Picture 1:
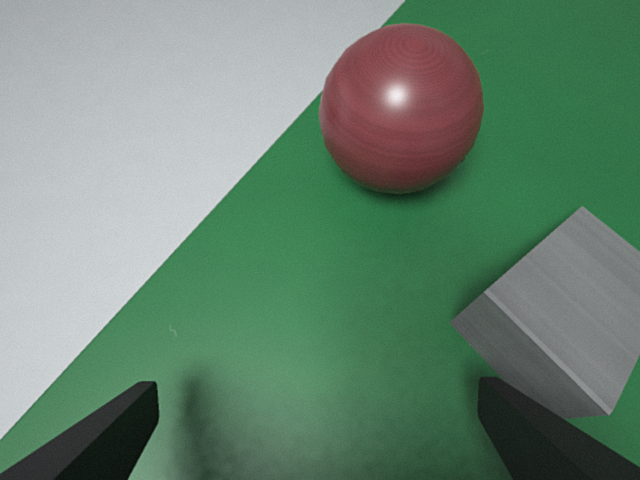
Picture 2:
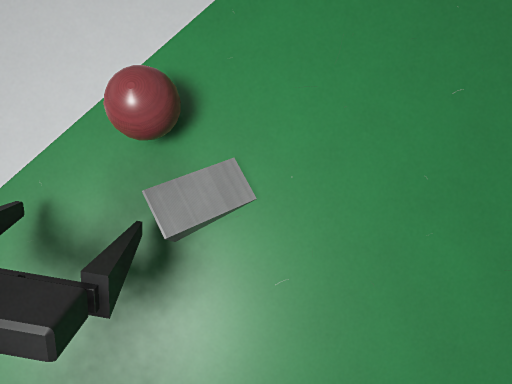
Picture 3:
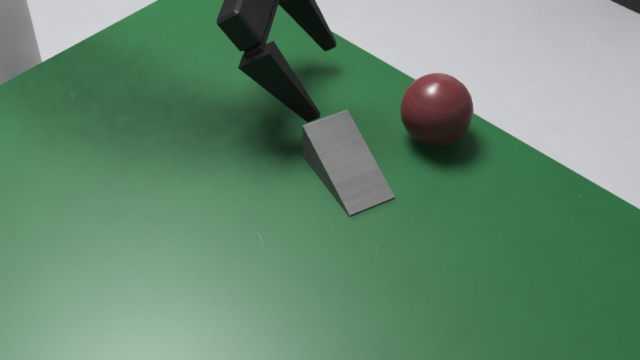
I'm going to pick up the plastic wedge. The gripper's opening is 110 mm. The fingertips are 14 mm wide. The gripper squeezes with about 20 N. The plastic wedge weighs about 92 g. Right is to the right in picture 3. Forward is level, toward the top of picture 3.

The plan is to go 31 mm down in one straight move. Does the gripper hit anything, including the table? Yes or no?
Yes
